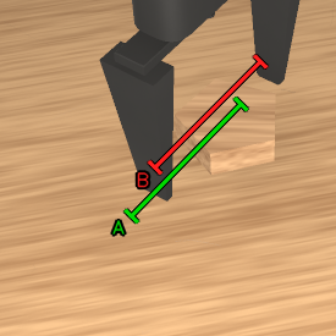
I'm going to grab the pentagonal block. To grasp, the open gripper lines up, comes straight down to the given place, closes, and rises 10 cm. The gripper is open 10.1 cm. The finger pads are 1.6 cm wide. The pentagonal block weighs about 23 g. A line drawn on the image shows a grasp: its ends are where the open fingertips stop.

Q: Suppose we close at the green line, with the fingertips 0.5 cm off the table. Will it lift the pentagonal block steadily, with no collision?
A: No
